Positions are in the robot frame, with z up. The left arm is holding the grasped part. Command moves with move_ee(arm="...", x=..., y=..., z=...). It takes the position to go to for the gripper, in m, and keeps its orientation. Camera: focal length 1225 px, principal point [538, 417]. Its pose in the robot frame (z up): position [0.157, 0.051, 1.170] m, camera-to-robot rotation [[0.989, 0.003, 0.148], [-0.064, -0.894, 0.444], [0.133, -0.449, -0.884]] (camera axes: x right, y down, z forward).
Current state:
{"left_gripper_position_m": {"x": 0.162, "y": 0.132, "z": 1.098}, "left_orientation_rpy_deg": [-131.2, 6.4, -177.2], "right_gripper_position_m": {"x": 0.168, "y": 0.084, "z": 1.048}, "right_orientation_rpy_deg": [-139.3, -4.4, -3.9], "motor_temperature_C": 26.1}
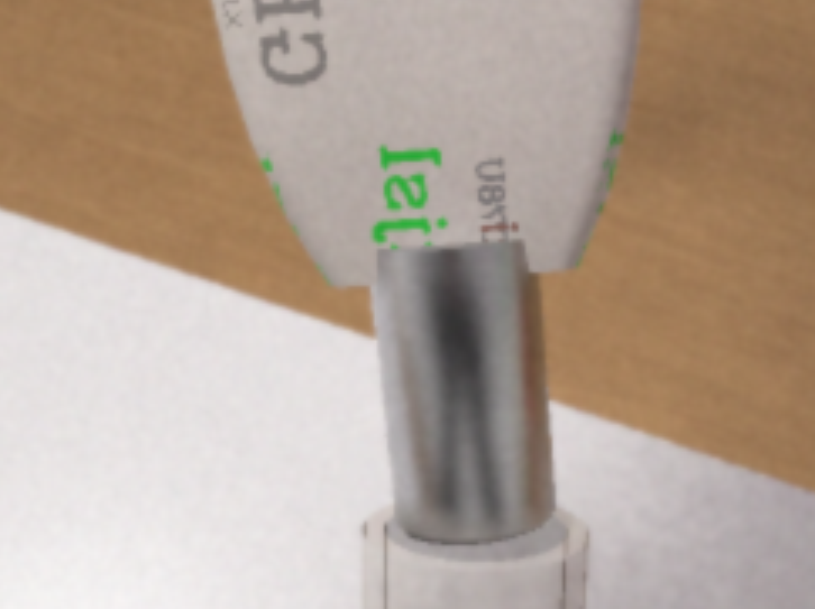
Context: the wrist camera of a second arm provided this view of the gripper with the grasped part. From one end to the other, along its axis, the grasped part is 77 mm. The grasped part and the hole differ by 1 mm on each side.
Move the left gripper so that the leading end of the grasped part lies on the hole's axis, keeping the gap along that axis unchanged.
move_ee(arm="left", x=0.162, y=0.132, z=1.098)
